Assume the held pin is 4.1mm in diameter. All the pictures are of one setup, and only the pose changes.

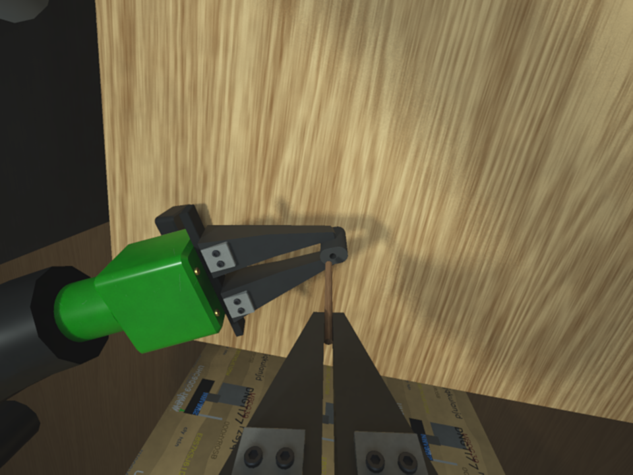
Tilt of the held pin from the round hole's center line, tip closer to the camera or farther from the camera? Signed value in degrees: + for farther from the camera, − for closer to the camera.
-4

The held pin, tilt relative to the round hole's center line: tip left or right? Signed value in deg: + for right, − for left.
0

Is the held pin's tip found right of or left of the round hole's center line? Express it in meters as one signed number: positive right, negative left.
-0.003

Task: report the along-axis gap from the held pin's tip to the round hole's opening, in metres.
0.013 m

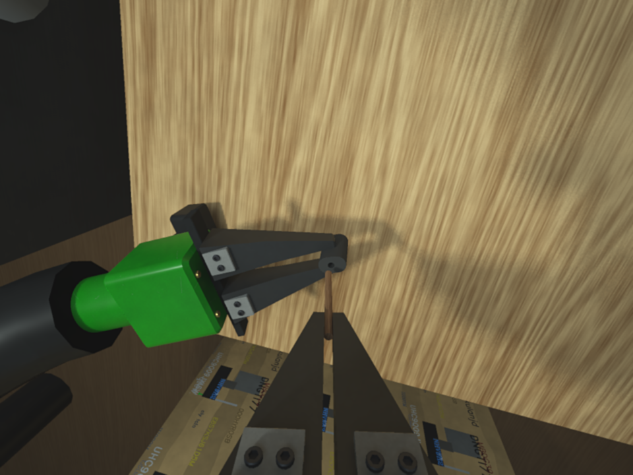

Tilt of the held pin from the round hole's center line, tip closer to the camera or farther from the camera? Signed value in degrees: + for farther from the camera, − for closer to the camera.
8

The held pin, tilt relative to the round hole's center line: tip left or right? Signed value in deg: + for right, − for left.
-5

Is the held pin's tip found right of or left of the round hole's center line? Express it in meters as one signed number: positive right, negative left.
-0.001

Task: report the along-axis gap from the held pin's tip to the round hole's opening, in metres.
0.010 m

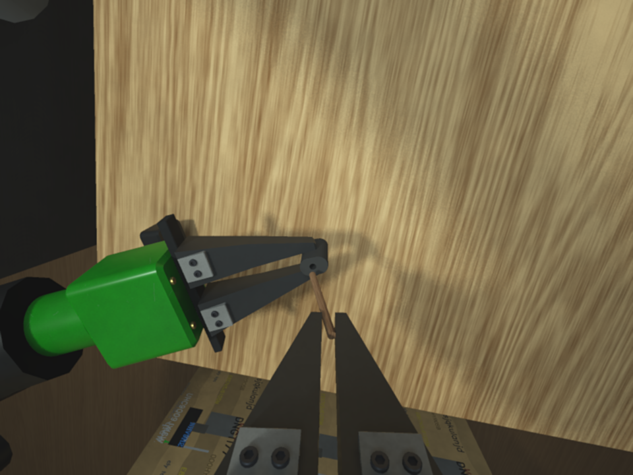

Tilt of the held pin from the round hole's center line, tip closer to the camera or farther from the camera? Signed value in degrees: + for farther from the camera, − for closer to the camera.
2

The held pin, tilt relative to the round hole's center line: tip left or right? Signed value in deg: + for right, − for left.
-11

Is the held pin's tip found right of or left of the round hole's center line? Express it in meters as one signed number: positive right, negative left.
0.000

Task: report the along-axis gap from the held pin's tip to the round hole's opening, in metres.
0.008 m
